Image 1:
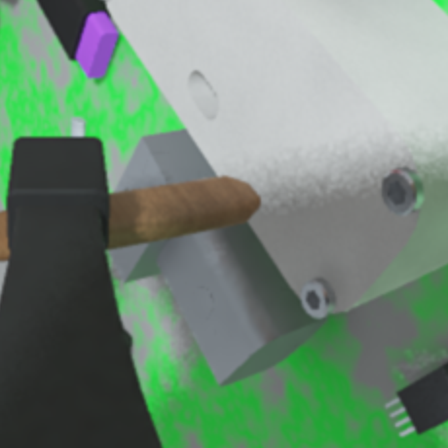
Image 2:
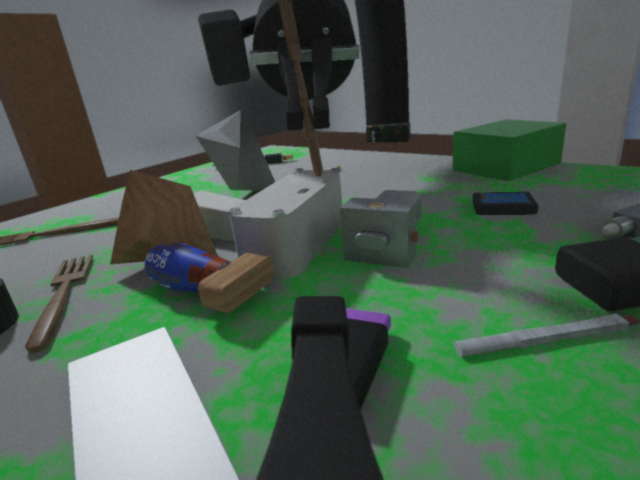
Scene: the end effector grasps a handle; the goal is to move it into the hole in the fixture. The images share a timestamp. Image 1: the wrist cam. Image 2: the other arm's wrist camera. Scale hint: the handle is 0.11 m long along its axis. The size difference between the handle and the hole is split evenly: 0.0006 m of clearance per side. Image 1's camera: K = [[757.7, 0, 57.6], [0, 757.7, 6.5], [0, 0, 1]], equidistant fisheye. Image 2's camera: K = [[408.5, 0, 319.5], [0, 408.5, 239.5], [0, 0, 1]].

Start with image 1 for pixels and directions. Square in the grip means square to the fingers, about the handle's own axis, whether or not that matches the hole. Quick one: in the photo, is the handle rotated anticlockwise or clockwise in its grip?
It's rotated clockwise in its grip.
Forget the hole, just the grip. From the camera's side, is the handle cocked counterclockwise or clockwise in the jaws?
clockwise
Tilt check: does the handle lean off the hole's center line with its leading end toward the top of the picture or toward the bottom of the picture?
Down
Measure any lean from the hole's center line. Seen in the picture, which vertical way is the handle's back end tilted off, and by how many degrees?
Up, 3°
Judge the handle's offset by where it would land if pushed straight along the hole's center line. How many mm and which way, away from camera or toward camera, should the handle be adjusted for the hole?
13.0 mm away from the camera.
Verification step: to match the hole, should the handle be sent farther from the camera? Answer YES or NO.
YES
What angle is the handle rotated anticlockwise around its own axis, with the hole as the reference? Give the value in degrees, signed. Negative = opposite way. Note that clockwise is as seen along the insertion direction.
7
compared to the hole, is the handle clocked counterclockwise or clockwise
counterclockwise
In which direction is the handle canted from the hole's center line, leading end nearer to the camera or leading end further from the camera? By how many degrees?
5° further
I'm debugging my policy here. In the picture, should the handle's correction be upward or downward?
Upward
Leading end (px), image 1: (250, 195)
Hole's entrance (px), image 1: (203, 95)
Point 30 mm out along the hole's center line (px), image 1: (63, 115)
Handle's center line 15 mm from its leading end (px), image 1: (183, 208)
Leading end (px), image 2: (319, 175)
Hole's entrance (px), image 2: (303, 191)
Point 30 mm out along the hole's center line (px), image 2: (297, 142)
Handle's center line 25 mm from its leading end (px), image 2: (311, 138)
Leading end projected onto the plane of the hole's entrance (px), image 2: (319, 180)
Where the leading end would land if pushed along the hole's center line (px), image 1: (264, 192)
